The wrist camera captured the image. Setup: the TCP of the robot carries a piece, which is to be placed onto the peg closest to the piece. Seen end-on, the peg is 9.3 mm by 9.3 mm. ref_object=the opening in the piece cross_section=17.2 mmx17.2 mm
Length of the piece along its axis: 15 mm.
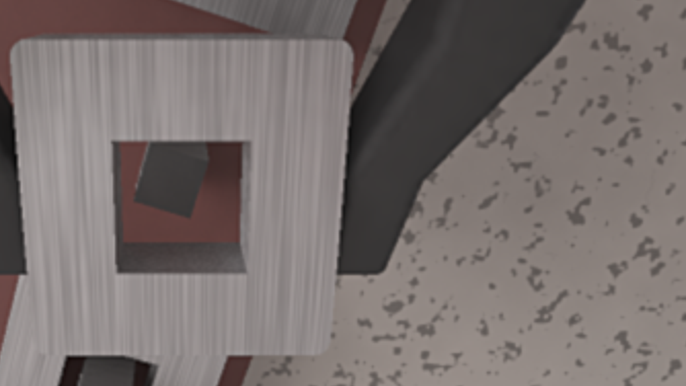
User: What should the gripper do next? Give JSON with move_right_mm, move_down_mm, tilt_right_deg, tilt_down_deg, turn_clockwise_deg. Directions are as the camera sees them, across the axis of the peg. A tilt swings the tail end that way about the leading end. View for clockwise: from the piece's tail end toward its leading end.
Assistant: {"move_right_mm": -1.7, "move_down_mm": 1.5, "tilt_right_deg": 0, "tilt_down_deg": 0, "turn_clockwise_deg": 17}
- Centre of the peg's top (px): x=170, y=181
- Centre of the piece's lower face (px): x=181, y=184
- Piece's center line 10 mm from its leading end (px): x=181, y=200
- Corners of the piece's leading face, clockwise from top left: x=30, y=33, x=332, y=33, x=313, y=315, x=50, y=315
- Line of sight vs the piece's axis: 12.2 deg
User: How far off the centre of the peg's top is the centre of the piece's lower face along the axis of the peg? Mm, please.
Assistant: Unclear from nearly end-on: roughly 2 to 16 mm. A side view would settle it.
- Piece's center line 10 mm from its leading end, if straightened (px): x=181, y=200
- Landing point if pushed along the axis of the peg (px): x=181, y=171
